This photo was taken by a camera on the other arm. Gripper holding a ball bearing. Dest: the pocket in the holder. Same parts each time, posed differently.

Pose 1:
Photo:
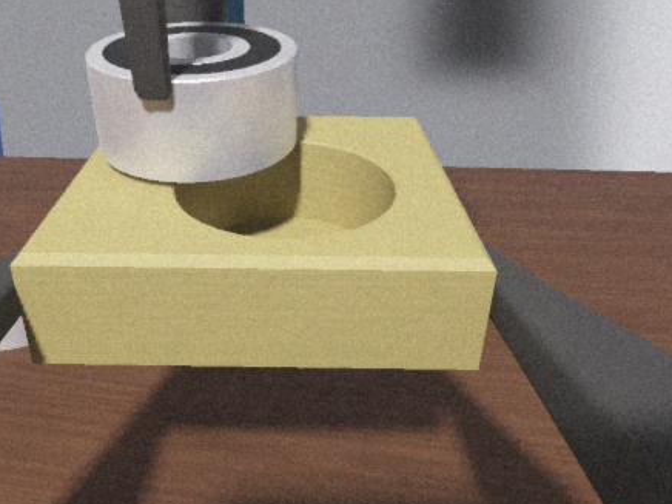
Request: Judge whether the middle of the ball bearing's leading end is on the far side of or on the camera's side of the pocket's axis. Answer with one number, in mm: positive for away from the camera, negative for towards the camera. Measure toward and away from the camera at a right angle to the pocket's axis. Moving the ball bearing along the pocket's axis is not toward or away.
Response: 16.5

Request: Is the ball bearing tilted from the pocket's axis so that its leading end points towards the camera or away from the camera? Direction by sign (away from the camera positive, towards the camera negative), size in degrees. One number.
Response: 2

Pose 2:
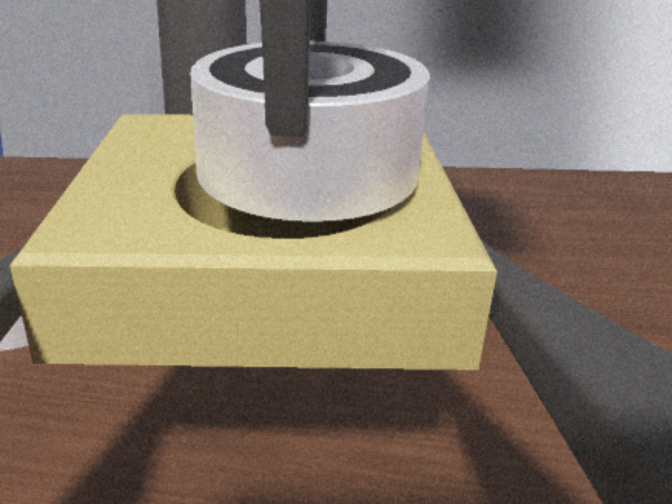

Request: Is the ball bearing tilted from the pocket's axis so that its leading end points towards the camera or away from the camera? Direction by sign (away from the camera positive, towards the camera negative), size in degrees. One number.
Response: 0

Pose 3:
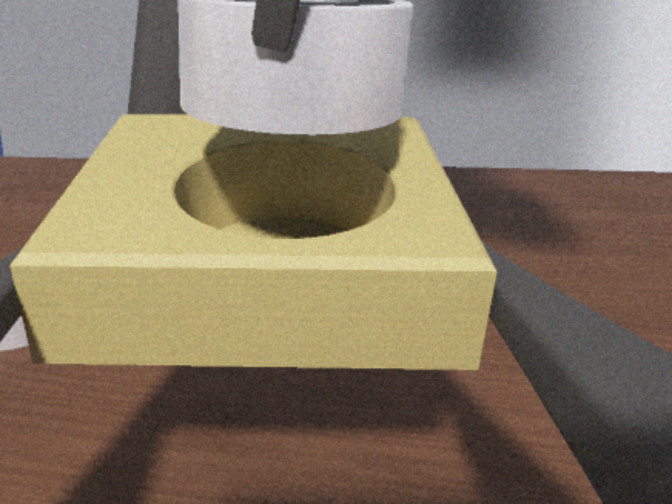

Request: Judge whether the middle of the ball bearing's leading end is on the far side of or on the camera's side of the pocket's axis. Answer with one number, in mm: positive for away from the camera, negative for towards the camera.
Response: 5.1

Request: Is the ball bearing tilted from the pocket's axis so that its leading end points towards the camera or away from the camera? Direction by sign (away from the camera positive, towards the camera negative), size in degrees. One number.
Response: -6

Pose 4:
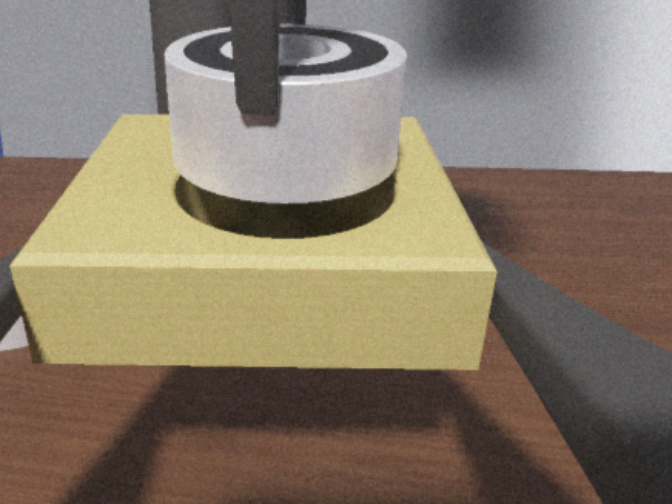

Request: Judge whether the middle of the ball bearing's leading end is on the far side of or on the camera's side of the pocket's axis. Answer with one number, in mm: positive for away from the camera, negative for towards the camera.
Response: 0.0

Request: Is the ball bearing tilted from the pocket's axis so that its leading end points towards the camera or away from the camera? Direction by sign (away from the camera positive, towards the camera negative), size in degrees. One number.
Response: 0
